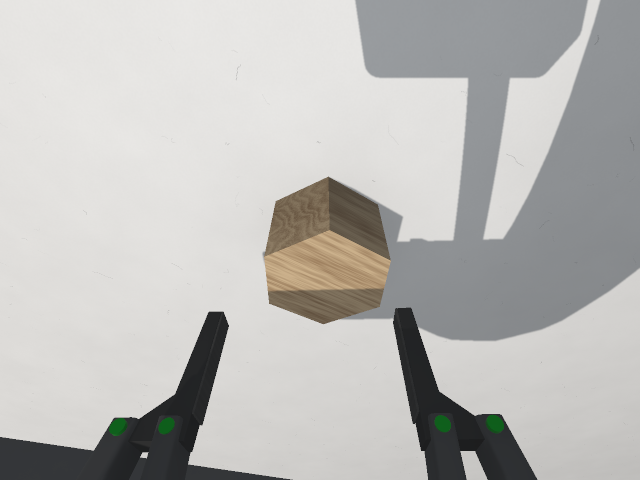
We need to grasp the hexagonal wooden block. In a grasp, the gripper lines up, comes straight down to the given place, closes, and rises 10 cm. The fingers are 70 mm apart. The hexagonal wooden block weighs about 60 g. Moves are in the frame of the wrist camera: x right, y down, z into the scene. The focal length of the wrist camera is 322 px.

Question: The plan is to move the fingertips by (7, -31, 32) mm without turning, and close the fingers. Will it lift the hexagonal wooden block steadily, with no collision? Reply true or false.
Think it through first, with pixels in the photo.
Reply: Open fingertips: (258, 243) and (394, 239)
Their height above the table: 12 mm
Way in: clear.
The fingers overlap it by 30 mm from their tips.
Width at the pads: 52 mm
Once gripped, the pads press on it about 5° from head-on.
Weight: about 60 g
Center of mass: (325, 252), 1 mm horizontally from the middle of where it's gripped
The pads can hold that.
Answer: true

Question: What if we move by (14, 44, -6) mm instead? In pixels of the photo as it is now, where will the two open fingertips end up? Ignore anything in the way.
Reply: (257, 432) and (433, 431)

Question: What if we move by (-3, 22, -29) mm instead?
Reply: (193, 406) and (406, 404)

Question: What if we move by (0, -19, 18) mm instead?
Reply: (237, 269) and (385, 266)

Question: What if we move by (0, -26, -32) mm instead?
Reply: (197, 261) and (417, 255)

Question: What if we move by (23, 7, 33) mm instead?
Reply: (288, 317) and (423, 314)

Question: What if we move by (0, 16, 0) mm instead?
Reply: (226, 357) and (394, 354)

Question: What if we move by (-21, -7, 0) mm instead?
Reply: (176, 301) and (342, 297)

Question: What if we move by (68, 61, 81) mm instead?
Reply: (363, 380) and (469, 378)
